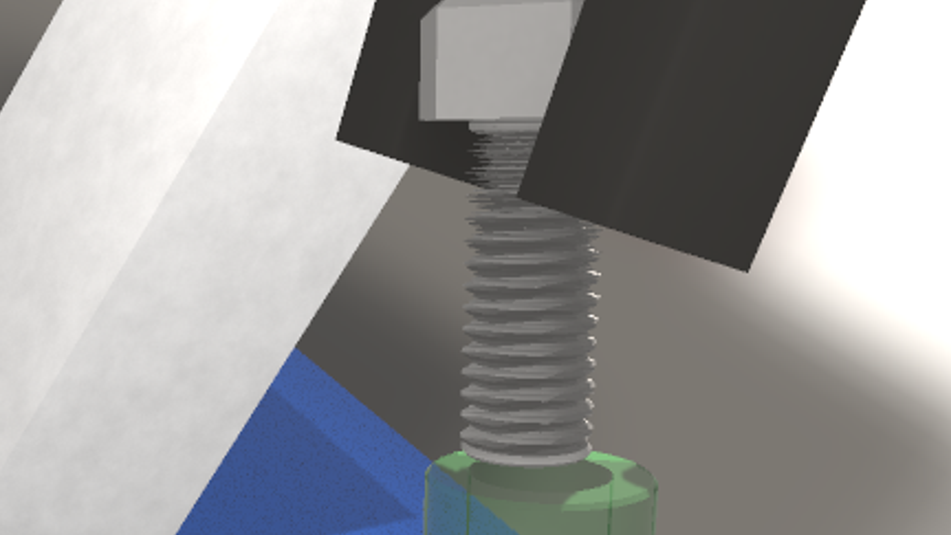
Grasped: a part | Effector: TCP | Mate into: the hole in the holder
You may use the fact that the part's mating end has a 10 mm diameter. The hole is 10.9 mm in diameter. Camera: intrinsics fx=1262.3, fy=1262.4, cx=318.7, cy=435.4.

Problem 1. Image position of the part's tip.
(525, 452)
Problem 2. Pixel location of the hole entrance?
(540, 472)
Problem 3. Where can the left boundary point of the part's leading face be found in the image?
(460, 449)
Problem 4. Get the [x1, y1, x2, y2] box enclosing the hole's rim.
[467, 454, 613, 492]
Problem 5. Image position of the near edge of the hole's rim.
(539, 492)
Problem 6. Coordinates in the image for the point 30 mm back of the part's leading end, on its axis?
(540, 32)
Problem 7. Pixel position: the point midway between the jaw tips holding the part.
(515, 198)
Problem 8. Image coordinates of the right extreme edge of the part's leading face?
(590, 454)
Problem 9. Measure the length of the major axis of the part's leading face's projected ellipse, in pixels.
129 px
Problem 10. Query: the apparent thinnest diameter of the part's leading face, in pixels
31 px
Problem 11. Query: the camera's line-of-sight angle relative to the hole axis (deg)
75°
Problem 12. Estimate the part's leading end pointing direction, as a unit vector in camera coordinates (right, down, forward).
[0.00, 0.97, 0.23]
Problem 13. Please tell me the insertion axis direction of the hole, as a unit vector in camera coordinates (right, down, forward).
[0.00, 0.97, 0.24]
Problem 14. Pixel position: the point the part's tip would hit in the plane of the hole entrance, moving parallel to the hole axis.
(524, 474)
